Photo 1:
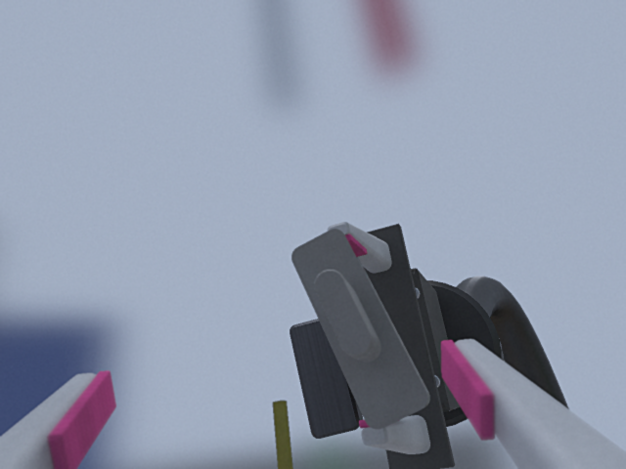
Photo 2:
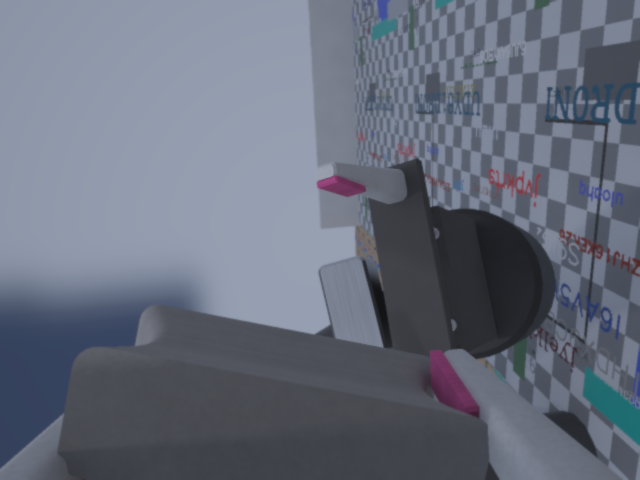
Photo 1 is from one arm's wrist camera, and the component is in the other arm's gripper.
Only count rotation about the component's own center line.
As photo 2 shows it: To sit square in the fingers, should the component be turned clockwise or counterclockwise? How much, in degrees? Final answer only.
16 degrees counterclockwise
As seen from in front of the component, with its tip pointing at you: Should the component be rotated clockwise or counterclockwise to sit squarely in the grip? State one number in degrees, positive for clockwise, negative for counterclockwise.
16
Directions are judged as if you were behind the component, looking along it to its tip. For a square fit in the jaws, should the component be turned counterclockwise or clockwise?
Counterclockwise
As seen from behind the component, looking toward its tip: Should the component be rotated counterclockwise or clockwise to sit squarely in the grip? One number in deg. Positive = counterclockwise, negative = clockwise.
16
